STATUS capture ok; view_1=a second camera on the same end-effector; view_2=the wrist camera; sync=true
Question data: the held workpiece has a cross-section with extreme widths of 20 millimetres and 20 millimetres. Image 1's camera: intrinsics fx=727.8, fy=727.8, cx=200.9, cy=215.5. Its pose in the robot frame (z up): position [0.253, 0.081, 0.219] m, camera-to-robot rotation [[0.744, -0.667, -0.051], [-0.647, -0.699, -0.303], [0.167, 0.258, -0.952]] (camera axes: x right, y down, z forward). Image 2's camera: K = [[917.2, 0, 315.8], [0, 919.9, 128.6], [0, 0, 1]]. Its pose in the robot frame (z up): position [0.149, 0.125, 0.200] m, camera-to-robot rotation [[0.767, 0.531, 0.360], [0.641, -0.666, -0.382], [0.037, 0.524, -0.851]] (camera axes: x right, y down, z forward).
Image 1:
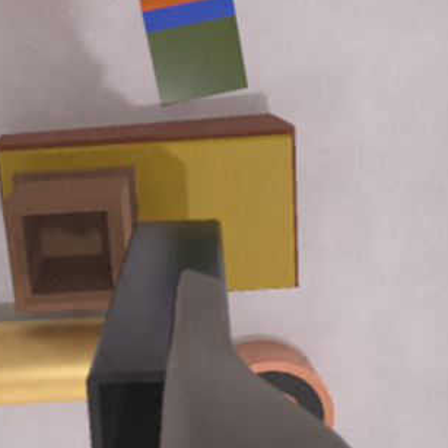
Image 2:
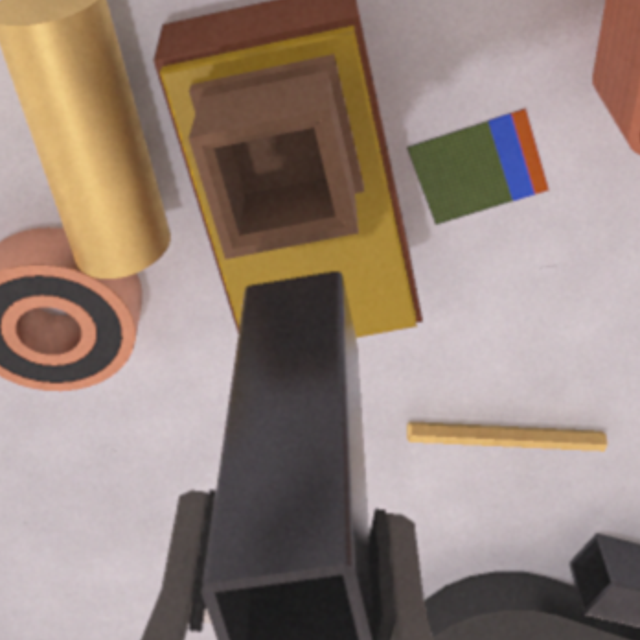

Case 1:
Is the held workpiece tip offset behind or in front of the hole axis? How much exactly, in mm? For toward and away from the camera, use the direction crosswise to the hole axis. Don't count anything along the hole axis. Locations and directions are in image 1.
in front, 7 mm
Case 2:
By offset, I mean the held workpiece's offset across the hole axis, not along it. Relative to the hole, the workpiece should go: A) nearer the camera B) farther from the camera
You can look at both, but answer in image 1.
B
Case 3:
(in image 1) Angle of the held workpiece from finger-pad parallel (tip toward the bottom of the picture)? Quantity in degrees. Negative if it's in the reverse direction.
0
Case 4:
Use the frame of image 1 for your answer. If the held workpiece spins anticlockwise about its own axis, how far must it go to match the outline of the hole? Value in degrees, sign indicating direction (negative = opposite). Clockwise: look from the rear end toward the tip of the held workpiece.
+2
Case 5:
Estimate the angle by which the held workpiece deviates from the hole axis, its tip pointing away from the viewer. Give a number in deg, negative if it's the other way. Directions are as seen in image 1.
-1
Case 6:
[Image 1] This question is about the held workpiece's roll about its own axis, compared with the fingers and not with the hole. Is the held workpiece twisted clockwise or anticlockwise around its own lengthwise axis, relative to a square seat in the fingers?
anticlockwise
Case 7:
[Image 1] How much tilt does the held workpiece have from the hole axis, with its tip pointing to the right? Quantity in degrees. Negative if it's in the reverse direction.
+1
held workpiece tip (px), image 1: [178, 261]
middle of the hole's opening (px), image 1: [67, 255]
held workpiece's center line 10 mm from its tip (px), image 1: [177, 277]
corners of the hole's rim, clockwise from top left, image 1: [19, 217], [105, 212], [113, 292], [29, 297]
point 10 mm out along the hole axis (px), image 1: [60, 270]
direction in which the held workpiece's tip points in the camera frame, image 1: [0.00, -0.28, 0.96]
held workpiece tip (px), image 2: [302, 319]
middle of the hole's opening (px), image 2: [275, 187]
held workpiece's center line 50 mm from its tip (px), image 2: [295, 508]
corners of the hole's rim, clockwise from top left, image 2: [212, 151], [314, 130], [336, 220], [238, 240]
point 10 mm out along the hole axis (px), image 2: [273, 211]
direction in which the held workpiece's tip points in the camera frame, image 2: [0.01, -0.38, 0.93]
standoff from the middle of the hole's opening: 8 mm
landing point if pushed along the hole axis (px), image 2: [302, 298]
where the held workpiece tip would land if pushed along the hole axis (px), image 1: [178, 251]
